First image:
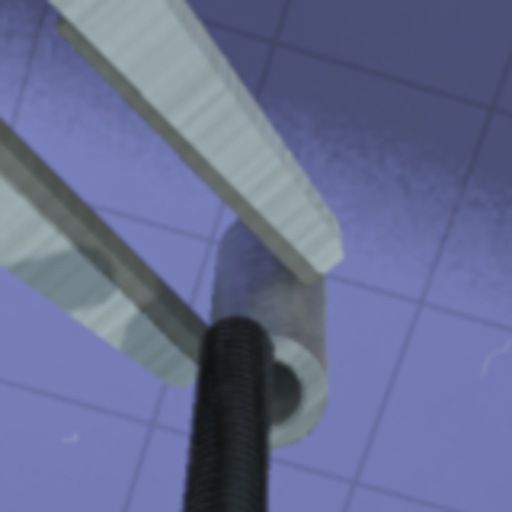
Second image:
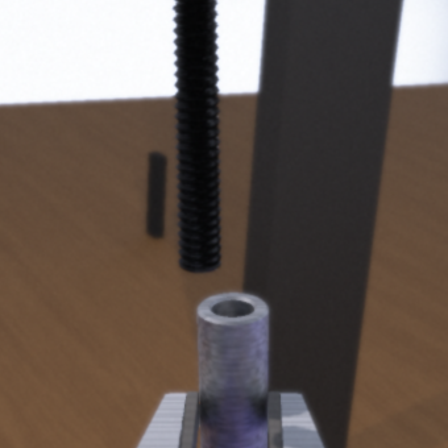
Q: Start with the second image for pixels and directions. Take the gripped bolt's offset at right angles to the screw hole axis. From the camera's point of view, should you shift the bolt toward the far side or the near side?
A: The far side
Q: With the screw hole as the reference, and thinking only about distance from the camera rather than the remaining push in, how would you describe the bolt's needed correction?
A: Further from the camera
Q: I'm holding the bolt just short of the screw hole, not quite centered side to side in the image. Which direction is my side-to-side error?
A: Leftward.
